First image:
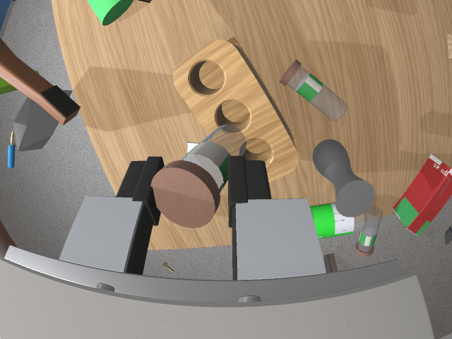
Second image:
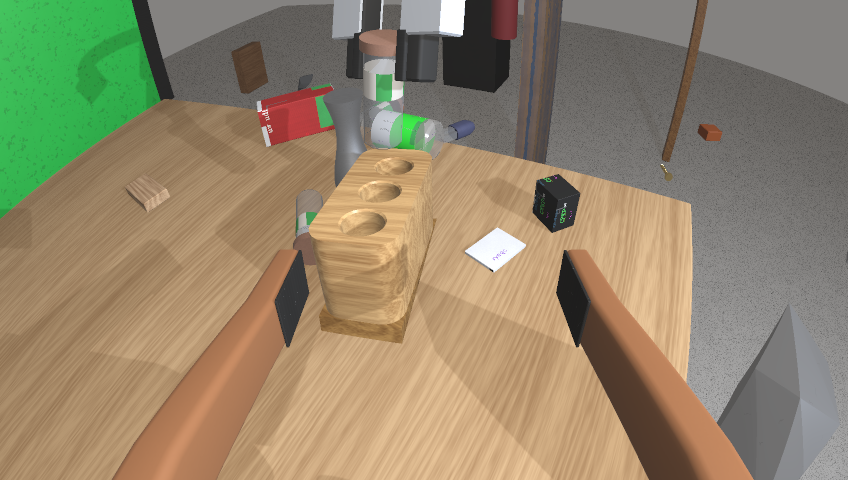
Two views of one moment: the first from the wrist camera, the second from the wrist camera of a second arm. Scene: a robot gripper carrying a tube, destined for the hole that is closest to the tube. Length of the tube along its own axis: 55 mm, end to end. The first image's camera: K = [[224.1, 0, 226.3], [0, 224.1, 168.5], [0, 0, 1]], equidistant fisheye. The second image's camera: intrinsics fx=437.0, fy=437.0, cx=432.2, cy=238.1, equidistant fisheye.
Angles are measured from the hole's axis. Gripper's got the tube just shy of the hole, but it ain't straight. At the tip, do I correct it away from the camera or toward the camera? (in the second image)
Toward

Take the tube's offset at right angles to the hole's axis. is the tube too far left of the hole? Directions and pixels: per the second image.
no

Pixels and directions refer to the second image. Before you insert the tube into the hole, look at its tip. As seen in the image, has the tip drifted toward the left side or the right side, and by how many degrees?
The left side, 4 degrees

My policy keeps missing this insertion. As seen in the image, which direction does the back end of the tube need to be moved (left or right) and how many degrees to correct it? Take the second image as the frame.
Left, 4 degrees

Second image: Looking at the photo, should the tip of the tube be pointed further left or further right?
It should be pointed further right.

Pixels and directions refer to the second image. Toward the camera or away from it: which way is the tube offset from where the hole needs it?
Away

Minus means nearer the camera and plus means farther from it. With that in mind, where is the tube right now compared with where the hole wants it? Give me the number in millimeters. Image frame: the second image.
+3.8 mm

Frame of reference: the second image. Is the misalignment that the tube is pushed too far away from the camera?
Yes
